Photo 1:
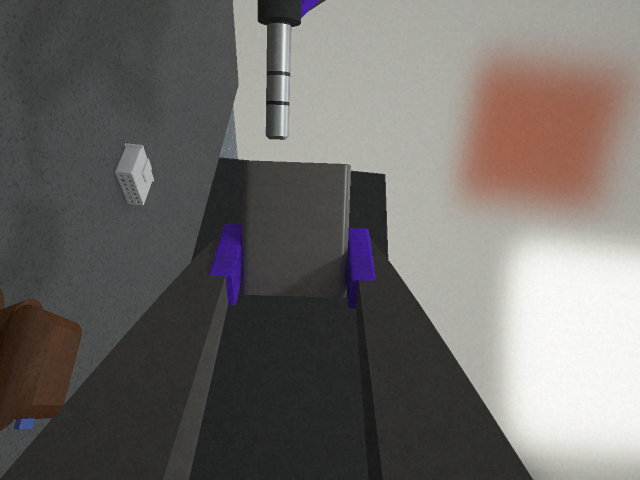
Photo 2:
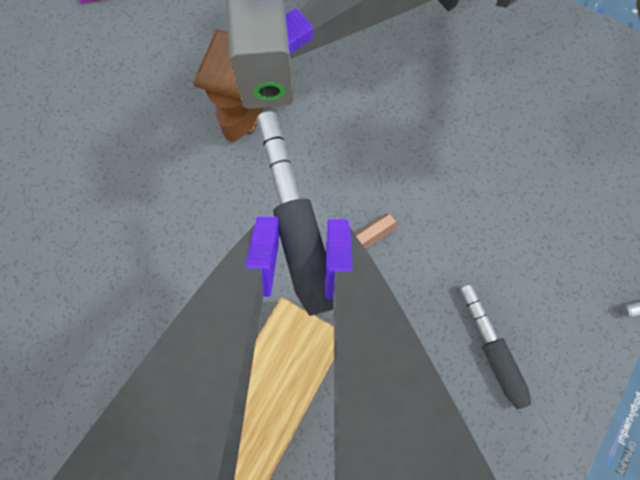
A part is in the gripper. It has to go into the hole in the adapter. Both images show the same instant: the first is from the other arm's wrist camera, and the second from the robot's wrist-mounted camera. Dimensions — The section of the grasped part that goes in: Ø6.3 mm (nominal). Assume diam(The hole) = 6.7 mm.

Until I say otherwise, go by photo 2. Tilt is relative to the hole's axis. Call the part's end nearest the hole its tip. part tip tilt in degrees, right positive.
-10
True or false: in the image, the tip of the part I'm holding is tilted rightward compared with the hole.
False
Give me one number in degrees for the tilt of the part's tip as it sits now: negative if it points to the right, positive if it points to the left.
+10°
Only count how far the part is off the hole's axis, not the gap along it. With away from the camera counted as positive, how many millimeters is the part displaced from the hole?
1.3 mm
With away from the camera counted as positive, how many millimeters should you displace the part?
-1.3 mm
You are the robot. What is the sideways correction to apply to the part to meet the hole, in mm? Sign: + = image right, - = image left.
+1.7 mm
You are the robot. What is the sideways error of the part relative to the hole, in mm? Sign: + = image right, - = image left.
-1.7 mm
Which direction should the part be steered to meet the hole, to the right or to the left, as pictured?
It should be steered to the right.
